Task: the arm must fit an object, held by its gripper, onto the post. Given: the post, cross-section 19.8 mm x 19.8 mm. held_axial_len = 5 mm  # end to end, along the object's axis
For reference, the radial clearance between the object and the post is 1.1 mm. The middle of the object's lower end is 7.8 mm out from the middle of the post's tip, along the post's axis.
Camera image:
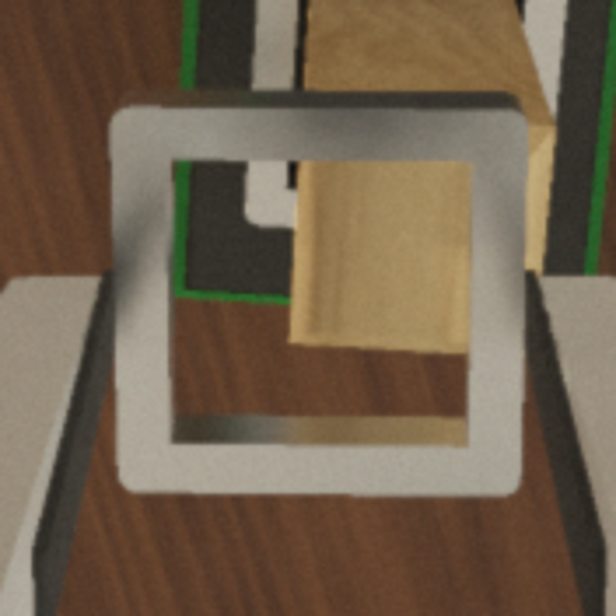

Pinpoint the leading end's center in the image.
[320, 280]
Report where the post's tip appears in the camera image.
[421, 245]
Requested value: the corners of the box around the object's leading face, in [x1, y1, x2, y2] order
[118, 87, 523, 465]
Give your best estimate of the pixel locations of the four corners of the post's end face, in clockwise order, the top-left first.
[328, 144], [530, 157], [512, 344], [315, 332]
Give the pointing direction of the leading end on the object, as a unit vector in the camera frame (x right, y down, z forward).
[0.02, -0.22, 0.98]
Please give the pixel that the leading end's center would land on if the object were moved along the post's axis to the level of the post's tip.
[321, 240]
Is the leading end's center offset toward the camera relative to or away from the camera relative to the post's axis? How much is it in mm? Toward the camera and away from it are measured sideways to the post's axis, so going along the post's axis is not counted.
toward, 1 mm
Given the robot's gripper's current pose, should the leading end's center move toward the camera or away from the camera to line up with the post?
away
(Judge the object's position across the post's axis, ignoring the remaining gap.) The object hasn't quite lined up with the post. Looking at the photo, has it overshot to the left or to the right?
It has overshot to the left.
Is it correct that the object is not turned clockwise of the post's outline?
Yes
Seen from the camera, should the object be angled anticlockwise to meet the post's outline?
No
